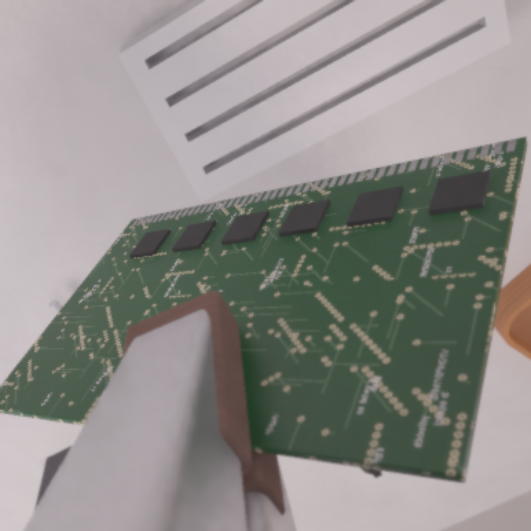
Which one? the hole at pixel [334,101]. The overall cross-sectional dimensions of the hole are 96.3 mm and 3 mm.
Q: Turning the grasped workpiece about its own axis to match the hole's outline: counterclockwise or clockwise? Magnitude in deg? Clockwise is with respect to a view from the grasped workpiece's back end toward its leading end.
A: 0°
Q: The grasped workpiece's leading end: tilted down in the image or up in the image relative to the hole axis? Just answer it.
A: Up
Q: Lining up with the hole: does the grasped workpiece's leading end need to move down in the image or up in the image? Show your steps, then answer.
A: Leading end at (281, 190), hole at (334, 101)
Gap along the axis ≈ 69.0 mm
Pushed straight in, it lands at (247, 106)
Its miss has a component of 4.2 px down in the image
Scale that way ≈ 3.24 px/mm
Offset = 4.2 / 3.24 = 1.3 mm
Final answer: Up
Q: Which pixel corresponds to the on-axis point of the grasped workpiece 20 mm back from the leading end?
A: (248, 248)
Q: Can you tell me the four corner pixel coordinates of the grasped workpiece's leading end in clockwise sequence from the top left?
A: (138, 217), (510, 139), (511, 147), (141, 222)
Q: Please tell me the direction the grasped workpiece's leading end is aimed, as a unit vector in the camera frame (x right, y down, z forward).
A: [0.43, -0.73, 0.53]
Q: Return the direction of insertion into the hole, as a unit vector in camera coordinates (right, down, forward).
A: [-0.04, -0.60, 0.80]
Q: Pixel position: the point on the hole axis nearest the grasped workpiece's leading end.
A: (409, 183)
